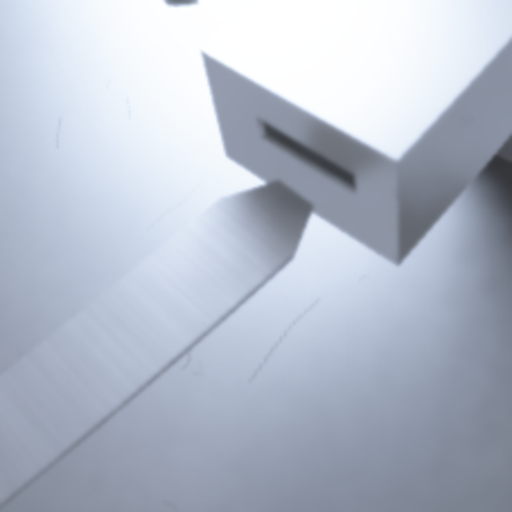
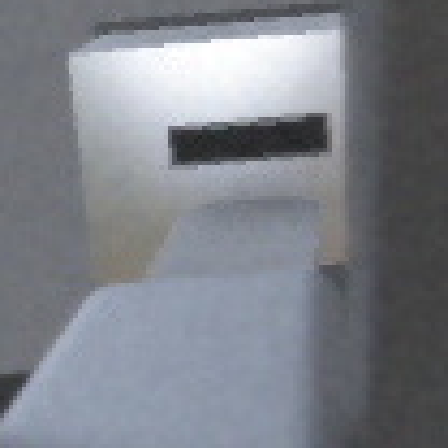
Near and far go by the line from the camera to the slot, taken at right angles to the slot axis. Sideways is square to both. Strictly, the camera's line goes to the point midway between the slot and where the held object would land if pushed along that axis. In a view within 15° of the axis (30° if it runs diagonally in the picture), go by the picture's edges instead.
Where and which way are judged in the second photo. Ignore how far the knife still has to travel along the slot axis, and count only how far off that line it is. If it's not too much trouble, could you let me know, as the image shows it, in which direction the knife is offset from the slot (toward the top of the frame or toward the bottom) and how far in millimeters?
Toward the bottom of the frame, 6.2 mm
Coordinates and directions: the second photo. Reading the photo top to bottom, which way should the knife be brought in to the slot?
Toward the top
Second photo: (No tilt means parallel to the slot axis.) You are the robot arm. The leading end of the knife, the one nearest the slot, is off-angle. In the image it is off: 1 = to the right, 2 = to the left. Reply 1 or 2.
1
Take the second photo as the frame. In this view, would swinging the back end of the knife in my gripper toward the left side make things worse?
Yes
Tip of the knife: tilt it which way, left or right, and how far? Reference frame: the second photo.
4° to the left
